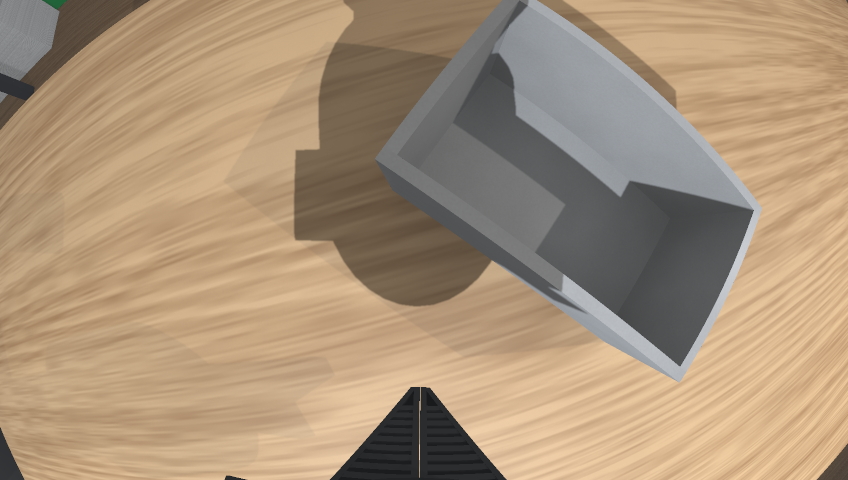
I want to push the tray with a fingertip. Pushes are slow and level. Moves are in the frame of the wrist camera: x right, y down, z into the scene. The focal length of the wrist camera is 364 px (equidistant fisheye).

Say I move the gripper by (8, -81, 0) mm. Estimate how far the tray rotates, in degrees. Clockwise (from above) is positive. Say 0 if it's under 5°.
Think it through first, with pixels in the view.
The push goes from (420, 395) to (443, 145).
In the view, it goes mostly up.
The center of mass is at (574, 196). Projected to the push's height, it's at (585, 193).
The push's line passes left of the center of mass.
Pushing up, left of the center of mass, turns it clockwise.
Answer: 20
